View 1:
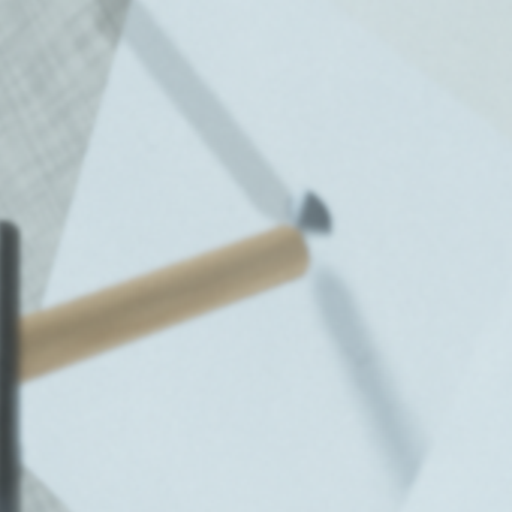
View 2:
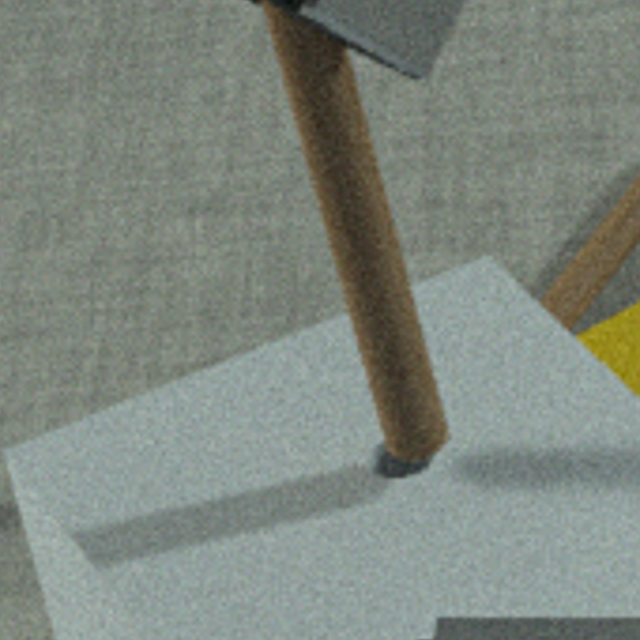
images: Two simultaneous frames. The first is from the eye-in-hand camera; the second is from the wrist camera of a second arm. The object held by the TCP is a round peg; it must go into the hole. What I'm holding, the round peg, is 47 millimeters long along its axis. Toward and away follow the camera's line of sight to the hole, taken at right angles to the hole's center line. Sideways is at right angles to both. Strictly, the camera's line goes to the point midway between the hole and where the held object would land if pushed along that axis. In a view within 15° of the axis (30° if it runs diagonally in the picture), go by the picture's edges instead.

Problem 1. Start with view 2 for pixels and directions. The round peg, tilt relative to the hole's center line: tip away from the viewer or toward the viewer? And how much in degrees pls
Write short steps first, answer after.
If it were straight, the round peg would be seen about 53° from end-on
It's seen about 59° from end-on
Its tail end leans 59 - 53 = 6° away from the viewer, so its tip points toward the viewer
Final answer: Toward, 6 degrees
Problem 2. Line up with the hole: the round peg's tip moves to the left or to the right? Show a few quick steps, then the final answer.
Tip at [419, 446], hole at [400, 457]
Gap along the axis ≈ 1.7 mm
Pushed straight in, it lands at [423, 468]
Its miss has a component of 20.8 px to the right
Scale that way ≈ 16.04 px/mm
Offset = 20.8 / 16.04 = 1.3 mm
Final answer: Left
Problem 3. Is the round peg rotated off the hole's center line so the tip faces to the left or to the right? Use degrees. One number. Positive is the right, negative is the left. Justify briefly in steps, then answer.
Tip at [419, 446]
20 mm back along its center line: [341, 161]
If it were straight, that would be at [371, 172]
The difference has a component of 27.9 px to the left
At about 17.28 px/mm, that's 27.9 / 17.28 = 1.6 mm
Its tail end leans asin(1.6 / 20) = 5° that way, so its tip points to the right
Final answer: 5
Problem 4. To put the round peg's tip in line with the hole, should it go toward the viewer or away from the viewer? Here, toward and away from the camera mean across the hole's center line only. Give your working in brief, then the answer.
View 2: tip at [419, 446], hole at [400, 457]
View 1: tip at [292, 250], hole at [309, 217]
Let g be the gap along the axis, d the offset away from view 2's camera, and s the offset to the right in view 2
s ≈ 1.3 mm
In view 2 it looks 0.5 mm out along the axis: 0.8 g + 0.6 d = 0.5
In view 1 it looks 2.2 mm out along the axis: 0.73 g - 0.67 d - 0.1 s = 2.2
Solving: g = 1.8 mm, d = -1.5 mm
Final answer: Away
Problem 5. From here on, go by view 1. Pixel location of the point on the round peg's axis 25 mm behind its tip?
[32, 346]
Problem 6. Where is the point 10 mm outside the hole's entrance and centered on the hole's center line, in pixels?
[213, 267]
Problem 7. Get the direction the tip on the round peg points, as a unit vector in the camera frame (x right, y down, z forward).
[0.73, -0.16, 0.67]
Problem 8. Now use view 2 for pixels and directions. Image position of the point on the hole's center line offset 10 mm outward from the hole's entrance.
[376, 326]
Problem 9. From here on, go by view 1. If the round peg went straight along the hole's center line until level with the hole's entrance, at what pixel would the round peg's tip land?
[308, 242]
